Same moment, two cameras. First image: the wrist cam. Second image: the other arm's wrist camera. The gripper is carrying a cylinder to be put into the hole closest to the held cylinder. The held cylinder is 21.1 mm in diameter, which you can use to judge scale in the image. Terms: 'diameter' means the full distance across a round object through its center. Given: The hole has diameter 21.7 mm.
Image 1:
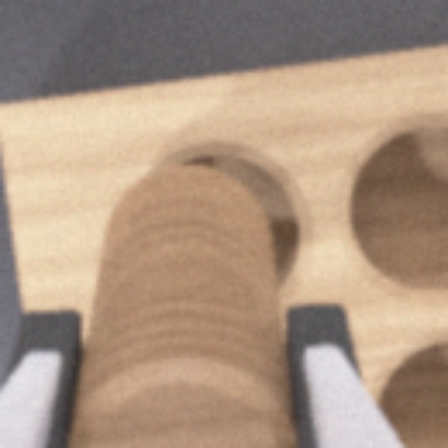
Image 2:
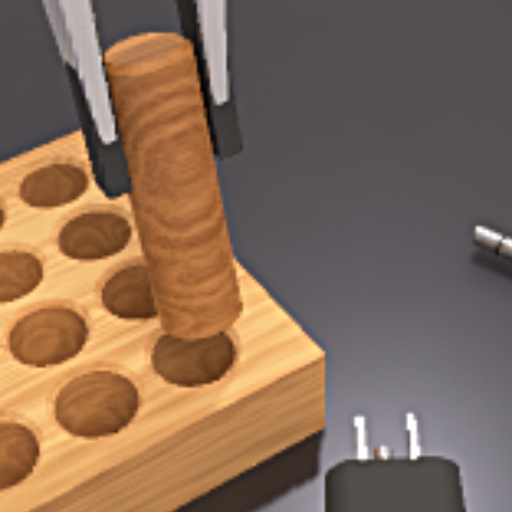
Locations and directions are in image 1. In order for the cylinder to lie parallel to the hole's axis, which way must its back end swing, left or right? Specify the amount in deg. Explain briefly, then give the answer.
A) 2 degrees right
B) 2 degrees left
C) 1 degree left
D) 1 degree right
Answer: Tip at (187, 242)
50 mm back along its center line: (184, 382)
If it were straight, that would be at (167, 279)
The difference has a component of 17.3 px right
At about 9.95 px/mm, that's 17.3 / 9.95 = 1.7 mm
Its back end leans asin(1.7 / 50) = 2° that way, so its tip points left
=> B
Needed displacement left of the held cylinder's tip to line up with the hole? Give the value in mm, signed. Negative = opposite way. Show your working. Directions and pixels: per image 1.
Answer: Tip at (187, 242), hole at (217, 237)
Gap along the axis ≈ 9.6 mm
Pushed straight in, it lands at (190, 236)
Its miss has a component of 26.7 px left
Scale that way ≈ 7.61 px/mm
Offset = 26.7 / 7.61 = 3.5 mm
=> -3.5
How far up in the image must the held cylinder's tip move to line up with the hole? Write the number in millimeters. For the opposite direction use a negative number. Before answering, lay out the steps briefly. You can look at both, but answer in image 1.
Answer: Tip at (187, 242), hole at (217, 237)
Gap along the axis ≈ 9.6 mm
Pushed straight in, it lands at (190, 236)
Its miss has a component of 1.0 px up in the image
Scale that way ≈ 7.59 px/mm
Offset = 1.0 / 7.59 = 0.1 mm
=> -0.1
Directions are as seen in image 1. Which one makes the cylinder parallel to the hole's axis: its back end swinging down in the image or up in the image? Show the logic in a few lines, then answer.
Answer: Tip at (187, 242)
50 mm back along its center line: (184, 382)
If it were straight, that would be at (167, 279)
The difference has a component of 104.3 px down in the image
At about 9.89 px/mm, that's 104.3 / 9.89 = 10.5 mm
Its back end leans asin(10.5 / 50) = 12° that way, so its tip points up in the image
=> up
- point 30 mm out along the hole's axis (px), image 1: (210, 256)
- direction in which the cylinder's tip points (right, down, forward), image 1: [0.02, -0.30, 0.95]
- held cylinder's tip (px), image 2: (202, 319)
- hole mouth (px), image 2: (192, 349)
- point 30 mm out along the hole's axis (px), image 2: (182, 263)
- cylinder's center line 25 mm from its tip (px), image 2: (183, 234)
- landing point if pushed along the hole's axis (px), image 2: (205, 345)
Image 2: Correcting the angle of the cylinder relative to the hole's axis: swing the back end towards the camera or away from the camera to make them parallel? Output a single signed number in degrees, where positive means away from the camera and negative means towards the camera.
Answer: -11
